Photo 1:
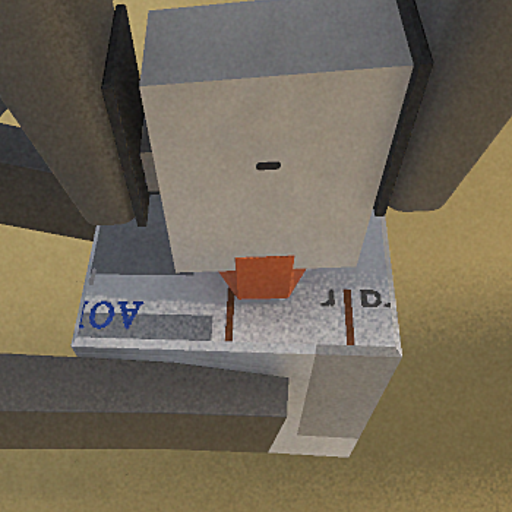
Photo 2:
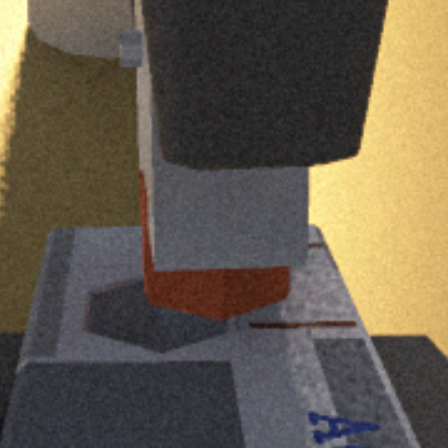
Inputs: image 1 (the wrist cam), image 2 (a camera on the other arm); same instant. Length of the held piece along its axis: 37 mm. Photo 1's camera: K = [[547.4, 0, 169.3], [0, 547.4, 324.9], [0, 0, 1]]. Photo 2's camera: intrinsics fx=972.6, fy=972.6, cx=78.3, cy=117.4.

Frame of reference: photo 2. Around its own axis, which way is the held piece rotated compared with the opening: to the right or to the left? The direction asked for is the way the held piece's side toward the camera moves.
right
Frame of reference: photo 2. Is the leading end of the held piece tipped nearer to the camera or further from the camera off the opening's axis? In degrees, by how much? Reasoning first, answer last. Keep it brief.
Leading end at (212, 284)
10 mm back along its center line: (212, 184)
If it were straight, that would be at (212, 184)
The difference has a component of 0.0 px nearer to the camera
At about 3.85 px/mm, that's 0.0 / 3.85 = 0.0 mm
Its tail end leans asin(0.0 / 10) = 0° that way
So: 0 degrees
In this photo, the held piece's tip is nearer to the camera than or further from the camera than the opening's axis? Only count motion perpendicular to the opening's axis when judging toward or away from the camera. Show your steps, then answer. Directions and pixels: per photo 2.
Photo 2: leading end at (212, 284), opening at (159, 308)
Photo 1: leading end at (261, 265), opening at (254, 246)
Let g be the gap along the axis, d the offset away from photo 2's camera, and s the offset to the right in photo 2
s ≈ 5.0 mm
In photo 2 it looks 2.2 mm out along the axis: 0.89 g + 0.46 d - 0.01 s = 2.2
In photo 1 it looks 1.1 mm across the axis (right is positive): 1.0 d - 0.05 s = 1.1
Solving: g = 1.8 mm, d = 1.4 mm
So: further
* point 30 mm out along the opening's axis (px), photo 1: (257, 83)
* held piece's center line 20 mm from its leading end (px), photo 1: (264, 168)
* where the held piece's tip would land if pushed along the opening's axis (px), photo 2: (213, 302)
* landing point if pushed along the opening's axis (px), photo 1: (261, 272)
